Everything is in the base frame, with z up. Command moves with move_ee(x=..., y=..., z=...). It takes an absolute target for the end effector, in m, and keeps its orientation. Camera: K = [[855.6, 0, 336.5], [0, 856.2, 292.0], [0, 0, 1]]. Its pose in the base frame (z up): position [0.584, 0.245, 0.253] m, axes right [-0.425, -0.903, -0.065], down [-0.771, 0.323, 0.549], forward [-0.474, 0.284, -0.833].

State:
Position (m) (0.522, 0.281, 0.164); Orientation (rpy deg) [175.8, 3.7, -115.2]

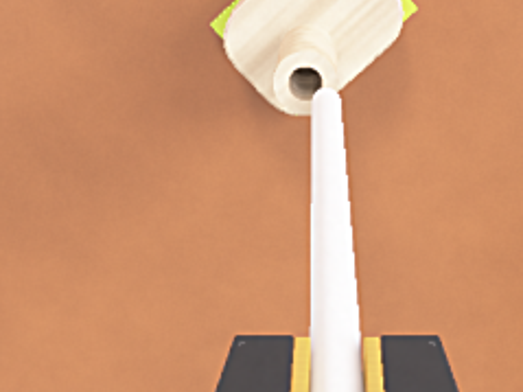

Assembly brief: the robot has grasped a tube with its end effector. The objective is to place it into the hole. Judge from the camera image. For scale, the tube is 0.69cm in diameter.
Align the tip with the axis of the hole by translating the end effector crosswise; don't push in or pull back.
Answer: move_ee(x=0.528, y=0.284, z=0.164)
